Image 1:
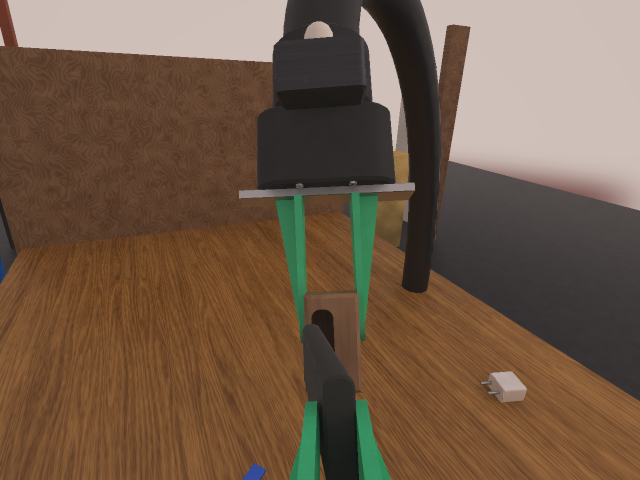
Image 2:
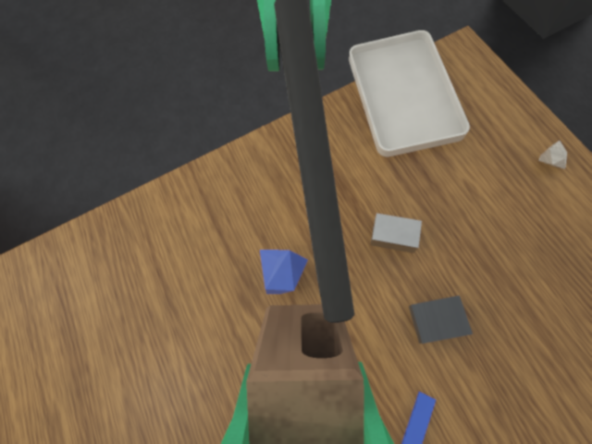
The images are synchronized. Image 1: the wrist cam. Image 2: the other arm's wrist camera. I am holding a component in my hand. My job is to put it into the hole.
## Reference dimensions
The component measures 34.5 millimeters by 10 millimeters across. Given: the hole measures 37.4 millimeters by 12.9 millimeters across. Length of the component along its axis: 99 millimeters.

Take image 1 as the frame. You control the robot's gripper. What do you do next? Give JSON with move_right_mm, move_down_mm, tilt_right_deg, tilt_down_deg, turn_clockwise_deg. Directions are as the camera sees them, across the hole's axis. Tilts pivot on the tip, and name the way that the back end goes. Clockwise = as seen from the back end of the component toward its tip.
{"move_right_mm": 6.1, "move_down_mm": -5.6, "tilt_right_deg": -8, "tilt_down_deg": 0, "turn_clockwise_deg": 0}
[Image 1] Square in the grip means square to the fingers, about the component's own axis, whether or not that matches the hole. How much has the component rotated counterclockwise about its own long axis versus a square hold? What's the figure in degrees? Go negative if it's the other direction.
0.0
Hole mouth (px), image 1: (323, 342)
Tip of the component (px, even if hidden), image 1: (312, 355)
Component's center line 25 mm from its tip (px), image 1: (316, 367)
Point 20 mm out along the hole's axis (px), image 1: (322, 350)
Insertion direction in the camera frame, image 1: [0.03, 0.06, 1.00]
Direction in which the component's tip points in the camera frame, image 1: [-0.11, 0.06, 0.99]
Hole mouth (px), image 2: (319, 331)
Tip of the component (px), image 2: (335, 304)
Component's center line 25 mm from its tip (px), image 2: (325, 237)
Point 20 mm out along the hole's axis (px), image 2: (318, 275)
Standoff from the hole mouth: 7.8 mm
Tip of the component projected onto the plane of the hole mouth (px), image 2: (335, 325)
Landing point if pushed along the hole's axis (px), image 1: (312, 351)
